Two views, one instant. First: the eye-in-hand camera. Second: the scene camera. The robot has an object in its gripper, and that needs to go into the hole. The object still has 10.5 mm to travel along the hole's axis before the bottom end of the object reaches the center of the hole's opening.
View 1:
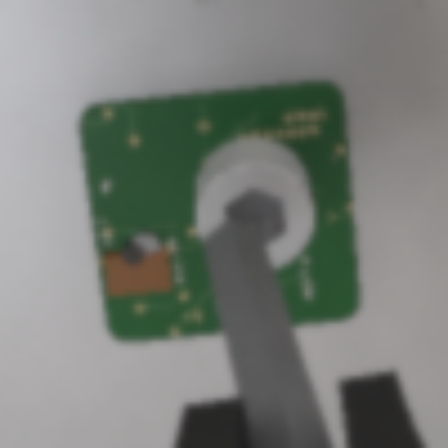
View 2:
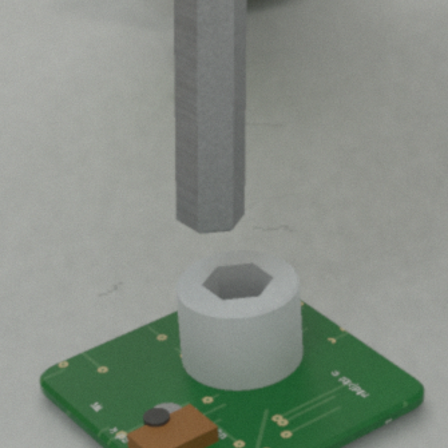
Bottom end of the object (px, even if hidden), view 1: (233, 247)
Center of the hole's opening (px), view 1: (255, 219)
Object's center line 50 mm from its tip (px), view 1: (284, 426)
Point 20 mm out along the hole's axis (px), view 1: (262, 275)
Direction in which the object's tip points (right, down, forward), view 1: [-0.15, -0.29, 0.94]
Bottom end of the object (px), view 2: (210, 220)
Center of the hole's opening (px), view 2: (237, 281)
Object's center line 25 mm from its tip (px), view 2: (210, 39)
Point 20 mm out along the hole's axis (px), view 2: (229, 147)
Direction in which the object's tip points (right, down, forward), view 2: [-0.04, 0.90, 0.44]
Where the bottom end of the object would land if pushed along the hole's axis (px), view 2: (215, 289)
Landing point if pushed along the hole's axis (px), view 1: (231, 219)
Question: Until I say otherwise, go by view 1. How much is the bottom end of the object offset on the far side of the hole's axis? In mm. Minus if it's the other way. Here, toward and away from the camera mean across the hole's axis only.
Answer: -0.3
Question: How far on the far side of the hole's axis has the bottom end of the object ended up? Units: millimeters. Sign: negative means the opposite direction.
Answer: -0.3
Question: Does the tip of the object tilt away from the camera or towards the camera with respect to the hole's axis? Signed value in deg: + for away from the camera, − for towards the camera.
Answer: 0
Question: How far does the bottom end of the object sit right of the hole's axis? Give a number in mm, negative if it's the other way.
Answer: -3.3
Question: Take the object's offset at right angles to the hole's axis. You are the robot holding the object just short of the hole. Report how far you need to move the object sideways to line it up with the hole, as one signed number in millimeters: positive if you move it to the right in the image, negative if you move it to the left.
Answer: +3.3 mm
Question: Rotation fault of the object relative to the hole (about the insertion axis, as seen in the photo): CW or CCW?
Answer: CCW
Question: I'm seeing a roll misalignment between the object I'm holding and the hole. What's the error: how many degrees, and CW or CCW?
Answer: 5° CCW
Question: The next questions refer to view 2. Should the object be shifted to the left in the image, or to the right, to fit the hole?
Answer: It should be shifted to the right.
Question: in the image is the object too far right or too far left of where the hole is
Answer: too far left
